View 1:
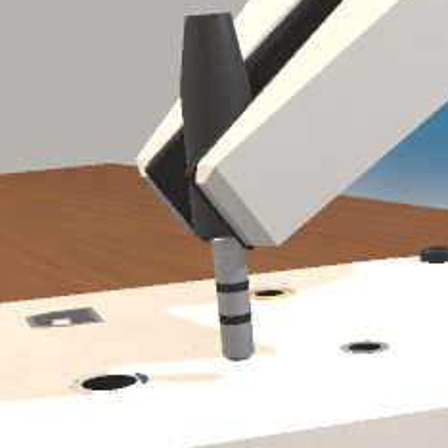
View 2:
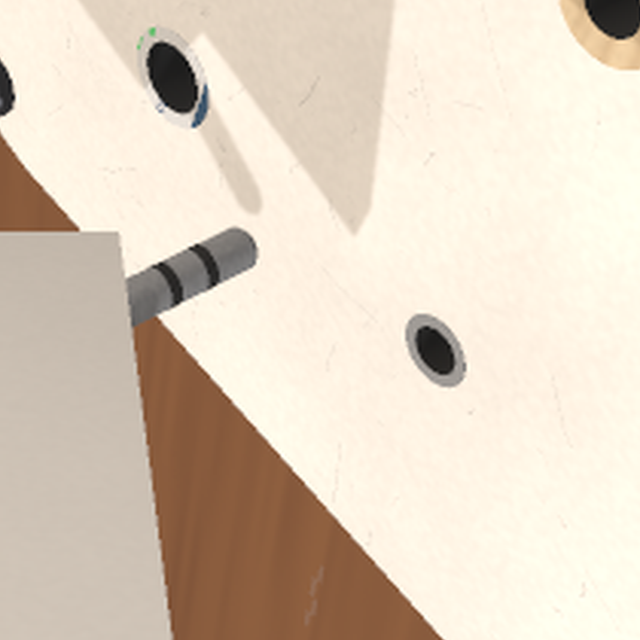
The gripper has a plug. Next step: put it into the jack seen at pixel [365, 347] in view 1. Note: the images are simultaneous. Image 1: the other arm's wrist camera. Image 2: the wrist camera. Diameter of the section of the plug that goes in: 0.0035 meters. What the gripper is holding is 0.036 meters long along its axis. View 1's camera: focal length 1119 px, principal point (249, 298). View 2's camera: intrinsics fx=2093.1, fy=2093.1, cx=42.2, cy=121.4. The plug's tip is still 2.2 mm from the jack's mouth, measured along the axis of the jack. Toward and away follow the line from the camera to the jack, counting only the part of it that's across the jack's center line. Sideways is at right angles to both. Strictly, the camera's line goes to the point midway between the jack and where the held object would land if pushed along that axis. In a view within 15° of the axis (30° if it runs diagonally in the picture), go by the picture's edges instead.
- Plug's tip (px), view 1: (239, 357)
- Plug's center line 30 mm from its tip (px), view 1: (213, 76)
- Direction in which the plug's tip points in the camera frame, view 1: [0.08, 0.97, 0.25]
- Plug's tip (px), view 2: (247, 244)
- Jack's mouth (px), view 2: (435, 350)
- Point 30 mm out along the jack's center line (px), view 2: (115, 541)
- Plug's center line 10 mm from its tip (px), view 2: (144, 295)
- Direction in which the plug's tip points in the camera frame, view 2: [0.81, -0.35, 0.46]
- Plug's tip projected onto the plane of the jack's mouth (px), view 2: (268, 233)
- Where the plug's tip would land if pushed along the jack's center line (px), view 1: (240, 377)
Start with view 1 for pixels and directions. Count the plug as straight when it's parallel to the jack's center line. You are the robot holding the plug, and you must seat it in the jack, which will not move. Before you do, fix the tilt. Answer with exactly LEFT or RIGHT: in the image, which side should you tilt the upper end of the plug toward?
RIGHT
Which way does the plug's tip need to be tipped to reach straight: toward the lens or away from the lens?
Toward the lens, by 2.3°.
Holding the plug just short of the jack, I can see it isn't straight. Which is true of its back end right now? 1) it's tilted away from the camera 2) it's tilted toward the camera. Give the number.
2
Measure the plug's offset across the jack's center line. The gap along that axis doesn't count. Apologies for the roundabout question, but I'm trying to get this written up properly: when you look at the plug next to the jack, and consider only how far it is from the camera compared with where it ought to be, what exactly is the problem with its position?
It's too close to the camera
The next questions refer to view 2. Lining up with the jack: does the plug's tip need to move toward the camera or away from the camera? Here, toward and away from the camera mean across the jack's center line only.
Toward
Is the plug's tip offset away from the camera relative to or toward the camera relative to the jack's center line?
Away
